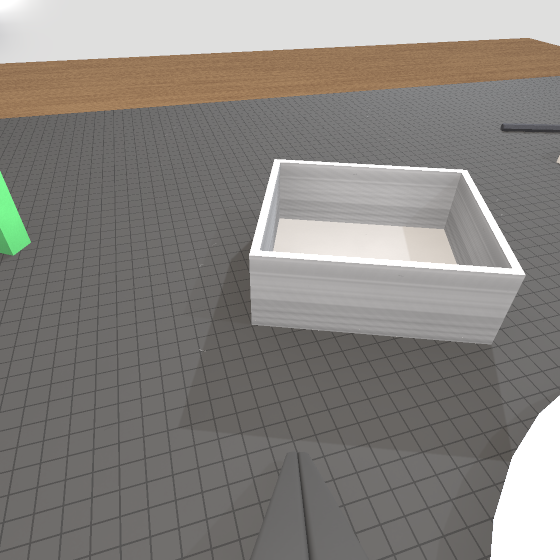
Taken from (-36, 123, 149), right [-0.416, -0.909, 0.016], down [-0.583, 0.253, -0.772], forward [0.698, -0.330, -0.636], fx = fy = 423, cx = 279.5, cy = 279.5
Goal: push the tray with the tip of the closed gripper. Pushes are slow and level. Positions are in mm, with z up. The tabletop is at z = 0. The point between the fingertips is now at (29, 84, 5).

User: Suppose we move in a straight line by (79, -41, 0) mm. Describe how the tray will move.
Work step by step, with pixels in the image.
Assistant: The push goes from (297, 457) to (300, 293).
In the image, it goes mostly up.
The center of mass is at (367, 248). Projected to the push's height, it's at (365, 263).
The push's line passes left of the center of mass.
Pushing up, left of the center of mass, turns it clockwise.
Answer: It slides, and turns clockwise by about 10° (seen from above).
